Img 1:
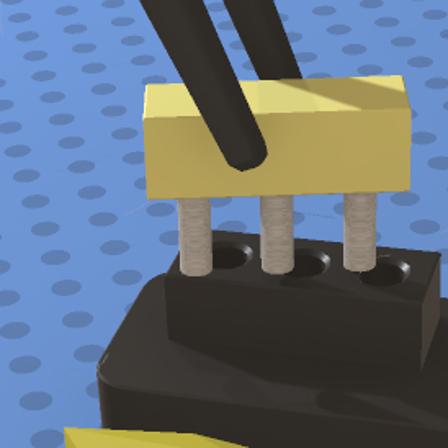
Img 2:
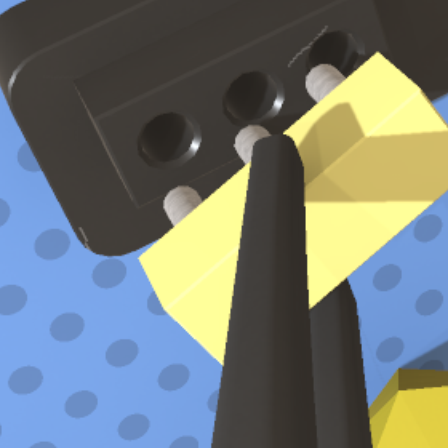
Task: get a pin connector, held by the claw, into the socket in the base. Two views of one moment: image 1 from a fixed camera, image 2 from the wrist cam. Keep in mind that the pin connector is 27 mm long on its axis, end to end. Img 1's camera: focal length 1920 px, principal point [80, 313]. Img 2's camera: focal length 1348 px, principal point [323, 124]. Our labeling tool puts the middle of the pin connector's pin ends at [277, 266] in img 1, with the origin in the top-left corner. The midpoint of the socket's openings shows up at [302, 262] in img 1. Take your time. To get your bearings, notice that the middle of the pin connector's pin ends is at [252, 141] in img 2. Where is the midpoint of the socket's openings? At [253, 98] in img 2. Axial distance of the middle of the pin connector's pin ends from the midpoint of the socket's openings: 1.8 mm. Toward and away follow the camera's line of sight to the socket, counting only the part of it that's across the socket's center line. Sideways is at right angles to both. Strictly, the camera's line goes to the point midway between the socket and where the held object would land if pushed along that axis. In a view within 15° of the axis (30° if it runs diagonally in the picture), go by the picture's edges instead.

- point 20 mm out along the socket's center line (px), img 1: [299, 144]
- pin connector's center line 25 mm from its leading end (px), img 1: [275, 109]
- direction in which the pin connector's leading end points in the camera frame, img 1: [0.06, 0.88, 0.47]
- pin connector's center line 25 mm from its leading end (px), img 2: [319, 227]
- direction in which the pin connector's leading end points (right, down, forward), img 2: [-0.35, -0.38, 0.86]
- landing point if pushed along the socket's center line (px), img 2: [247, 135]
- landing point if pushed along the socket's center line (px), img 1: [278, 277]
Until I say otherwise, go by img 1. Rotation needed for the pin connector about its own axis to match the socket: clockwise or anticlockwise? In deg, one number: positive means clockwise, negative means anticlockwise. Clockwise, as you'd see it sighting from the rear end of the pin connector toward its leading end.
16.4
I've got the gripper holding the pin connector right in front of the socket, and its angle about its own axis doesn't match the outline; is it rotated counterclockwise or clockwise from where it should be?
It's rotated 16.4° counterclockwise from where it should be.
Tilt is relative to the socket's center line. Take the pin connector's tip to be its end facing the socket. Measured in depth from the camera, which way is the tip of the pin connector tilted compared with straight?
Toward the camera
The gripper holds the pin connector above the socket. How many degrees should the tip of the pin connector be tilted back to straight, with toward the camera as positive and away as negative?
-4.0°
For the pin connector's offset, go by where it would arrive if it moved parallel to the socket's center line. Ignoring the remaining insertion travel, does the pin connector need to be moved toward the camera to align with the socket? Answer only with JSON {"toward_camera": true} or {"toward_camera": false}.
{"toward_camera": false}
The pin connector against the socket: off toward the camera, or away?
toward the camera
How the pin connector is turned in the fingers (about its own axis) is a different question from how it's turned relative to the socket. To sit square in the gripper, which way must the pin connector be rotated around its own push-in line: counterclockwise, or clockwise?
It must be rotated clockwise, by 16.4 degrees.
